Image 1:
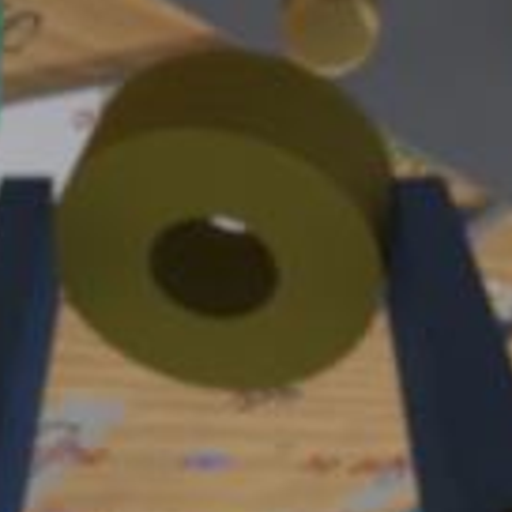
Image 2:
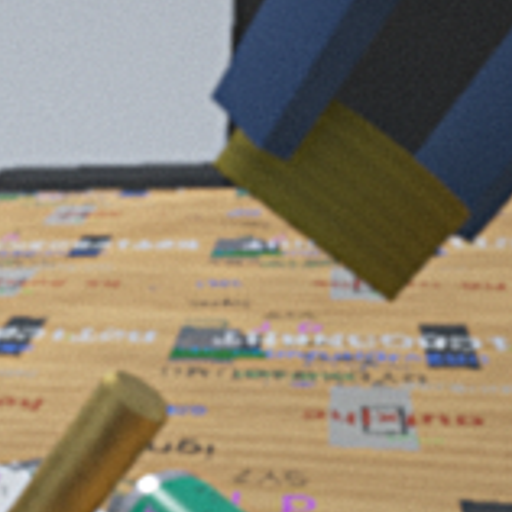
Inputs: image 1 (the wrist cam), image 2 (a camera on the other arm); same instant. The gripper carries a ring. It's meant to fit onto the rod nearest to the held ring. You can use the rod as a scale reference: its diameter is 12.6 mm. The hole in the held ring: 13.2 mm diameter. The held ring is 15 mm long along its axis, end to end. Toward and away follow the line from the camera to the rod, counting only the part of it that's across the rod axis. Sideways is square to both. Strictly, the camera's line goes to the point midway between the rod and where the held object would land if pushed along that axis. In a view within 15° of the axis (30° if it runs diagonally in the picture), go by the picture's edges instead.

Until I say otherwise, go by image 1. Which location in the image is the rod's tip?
[329, 34]
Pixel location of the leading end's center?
[240, 181]
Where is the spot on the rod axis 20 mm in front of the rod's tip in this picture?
[328, 111]
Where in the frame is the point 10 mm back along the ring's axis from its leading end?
[223, 237]
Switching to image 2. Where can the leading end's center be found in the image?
[300, 233]
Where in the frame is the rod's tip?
[141, 390]
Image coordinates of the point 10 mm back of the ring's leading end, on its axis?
[348, 176]
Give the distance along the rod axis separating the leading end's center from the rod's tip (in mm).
31.0 mm
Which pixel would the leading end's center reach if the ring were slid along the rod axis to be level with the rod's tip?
[176, 395]
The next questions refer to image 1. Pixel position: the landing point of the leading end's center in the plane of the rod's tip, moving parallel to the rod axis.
[255, 53]
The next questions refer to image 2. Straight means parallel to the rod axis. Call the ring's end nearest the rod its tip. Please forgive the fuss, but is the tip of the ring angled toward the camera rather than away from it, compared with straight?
Yes
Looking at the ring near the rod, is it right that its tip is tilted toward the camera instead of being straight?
Yes
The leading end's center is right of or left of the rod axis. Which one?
right
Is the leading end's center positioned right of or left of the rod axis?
right
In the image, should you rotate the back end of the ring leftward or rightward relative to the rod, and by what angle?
Leftward, 2°
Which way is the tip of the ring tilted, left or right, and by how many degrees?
Left, 2 degrees
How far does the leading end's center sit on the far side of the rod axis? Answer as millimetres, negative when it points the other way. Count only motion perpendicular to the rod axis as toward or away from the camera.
8.4
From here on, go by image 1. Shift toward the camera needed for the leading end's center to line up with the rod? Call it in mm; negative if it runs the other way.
3.2
